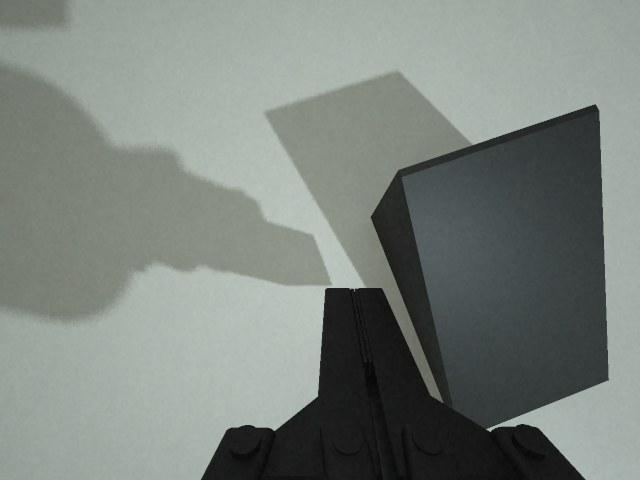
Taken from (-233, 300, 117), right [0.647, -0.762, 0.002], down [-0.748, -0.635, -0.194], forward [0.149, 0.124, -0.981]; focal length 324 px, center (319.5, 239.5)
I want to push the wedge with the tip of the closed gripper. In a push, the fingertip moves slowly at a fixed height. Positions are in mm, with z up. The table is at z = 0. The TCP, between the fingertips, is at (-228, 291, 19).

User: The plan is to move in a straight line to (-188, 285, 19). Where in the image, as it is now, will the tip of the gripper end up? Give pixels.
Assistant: (450, 222)

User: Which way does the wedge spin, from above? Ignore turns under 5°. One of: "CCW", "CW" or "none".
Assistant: CW
